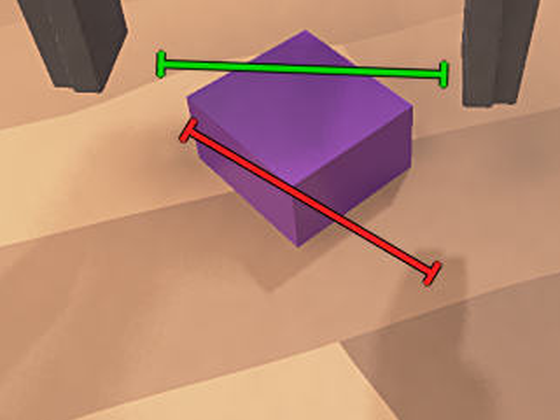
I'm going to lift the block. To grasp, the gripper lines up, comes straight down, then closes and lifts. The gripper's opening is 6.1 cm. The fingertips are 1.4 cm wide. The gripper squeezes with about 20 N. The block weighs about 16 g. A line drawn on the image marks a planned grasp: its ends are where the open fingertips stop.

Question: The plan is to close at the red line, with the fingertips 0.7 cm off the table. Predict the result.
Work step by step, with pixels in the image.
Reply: Open fingertips: [188, 130] and [432, 273]
Way in: clear.
The fingers overlap it by 1.1 cm from their tips.
Width at the pads: 3.2 cm
Once gripped, the pads press on it head-on.
Weight: about 16 g
Center of mass: [301, 132], 1.2 cm horizontally from the middle of where it's gripped
The pads can hold that.
Answer: It's held firmly, and lifts cleanly.
